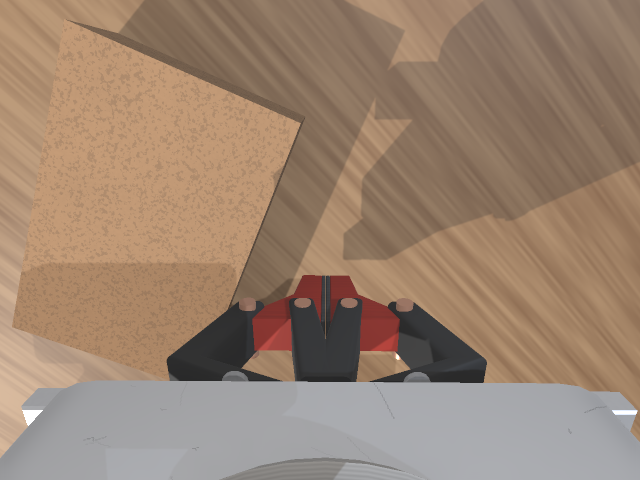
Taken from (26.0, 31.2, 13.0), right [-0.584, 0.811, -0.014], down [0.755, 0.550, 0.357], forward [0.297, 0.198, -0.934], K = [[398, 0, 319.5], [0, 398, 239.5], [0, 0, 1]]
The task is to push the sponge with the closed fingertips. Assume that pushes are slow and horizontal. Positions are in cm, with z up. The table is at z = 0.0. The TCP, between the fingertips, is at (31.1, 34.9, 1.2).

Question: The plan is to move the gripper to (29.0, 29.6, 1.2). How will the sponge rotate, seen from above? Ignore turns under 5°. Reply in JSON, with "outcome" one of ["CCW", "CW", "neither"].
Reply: {"outcome": "CCW"}
